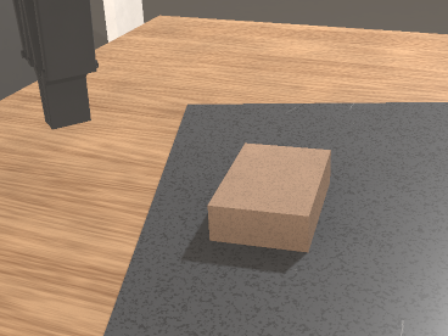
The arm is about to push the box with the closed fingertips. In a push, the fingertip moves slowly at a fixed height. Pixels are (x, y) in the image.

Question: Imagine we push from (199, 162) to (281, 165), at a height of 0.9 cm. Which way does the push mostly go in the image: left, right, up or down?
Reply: right

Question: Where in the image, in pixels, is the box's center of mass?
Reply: (273, 192)

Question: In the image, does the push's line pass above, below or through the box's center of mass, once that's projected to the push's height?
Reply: Above it

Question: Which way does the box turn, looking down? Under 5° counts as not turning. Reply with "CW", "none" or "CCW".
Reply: CW
